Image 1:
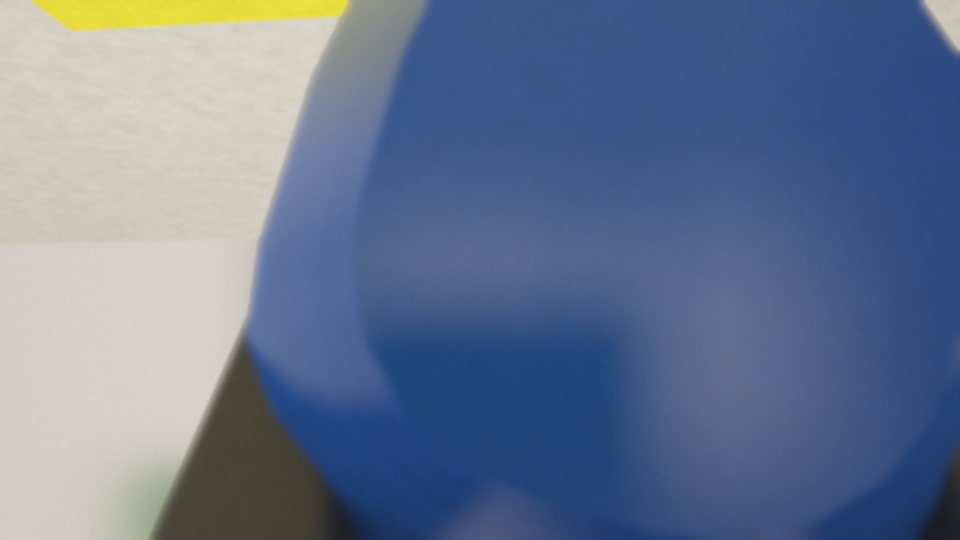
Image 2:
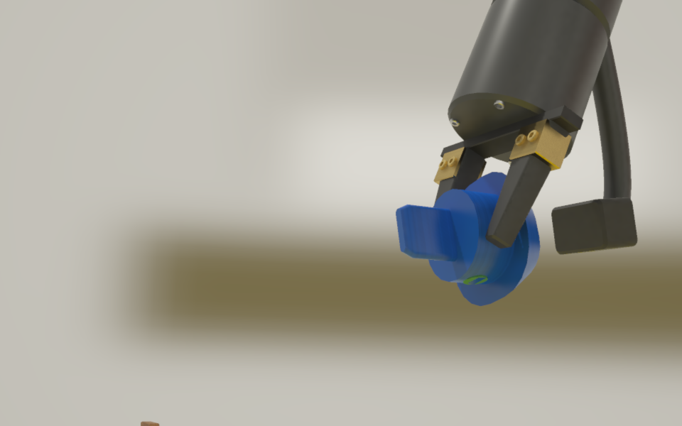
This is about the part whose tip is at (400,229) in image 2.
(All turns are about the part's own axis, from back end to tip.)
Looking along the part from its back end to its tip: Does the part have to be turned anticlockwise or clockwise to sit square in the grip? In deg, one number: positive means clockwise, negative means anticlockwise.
-15.1
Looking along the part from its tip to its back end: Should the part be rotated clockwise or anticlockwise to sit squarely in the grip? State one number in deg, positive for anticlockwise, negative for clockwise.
-15.1
